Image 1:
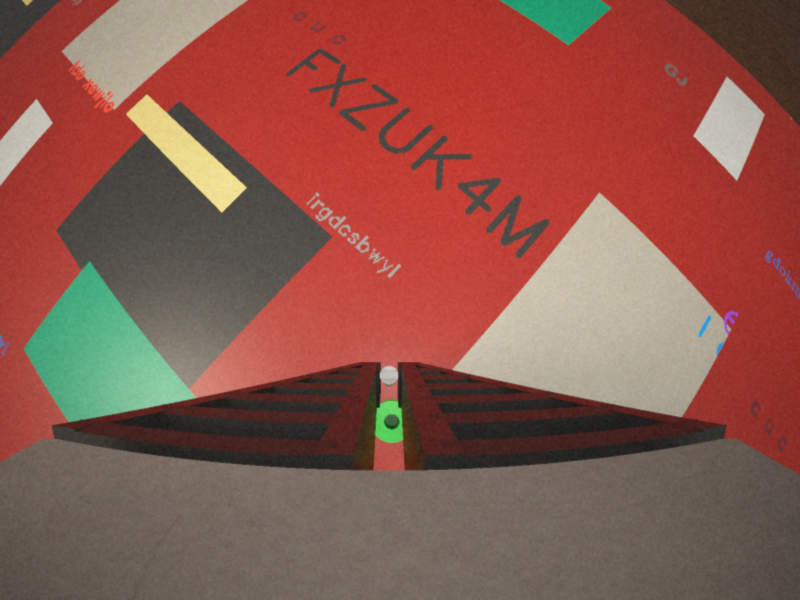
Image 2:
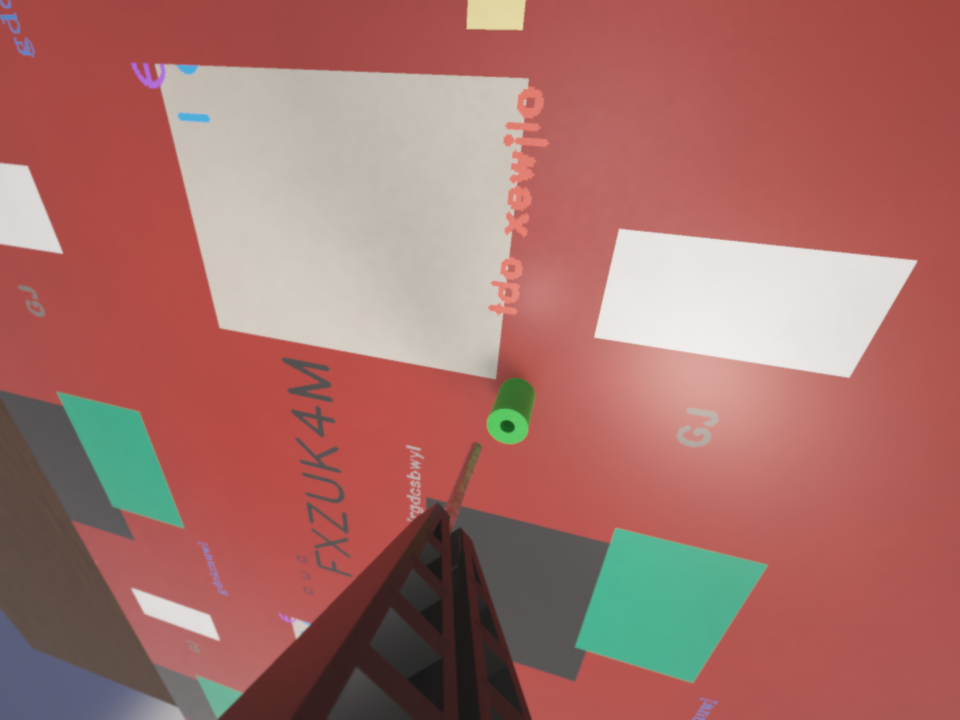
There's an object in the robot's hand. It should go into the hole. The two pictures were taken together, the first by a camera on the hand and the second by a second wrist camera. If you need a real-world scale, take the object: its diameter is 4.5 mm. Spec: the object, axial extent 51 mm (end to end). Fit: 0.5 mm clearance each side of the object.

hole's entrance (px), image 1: [391, 421]
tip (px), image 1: [389, 380]
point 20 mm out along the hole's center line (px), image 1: [392, 426]
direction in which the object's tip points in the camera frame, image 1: [0.00, 0.20, 0.98]
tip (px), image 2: [476, 447]
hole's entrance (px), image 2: [507, 426]
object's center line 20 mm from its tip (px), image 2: [462, 483]
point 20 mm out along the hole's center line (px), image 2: [496, 462]
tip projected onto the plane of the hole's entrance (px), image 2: [477, 444]
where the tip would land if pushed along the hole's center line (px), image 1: [389, 380]
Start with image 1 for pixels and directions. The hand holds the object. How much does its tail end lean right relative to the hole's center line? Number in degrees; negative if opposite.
0
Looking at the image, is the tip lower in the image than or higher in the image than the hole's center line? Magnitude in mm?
higher, 15.2 mm
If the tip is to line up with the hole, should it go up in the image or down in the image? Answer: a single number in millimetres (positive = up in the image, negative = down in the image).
-15.2
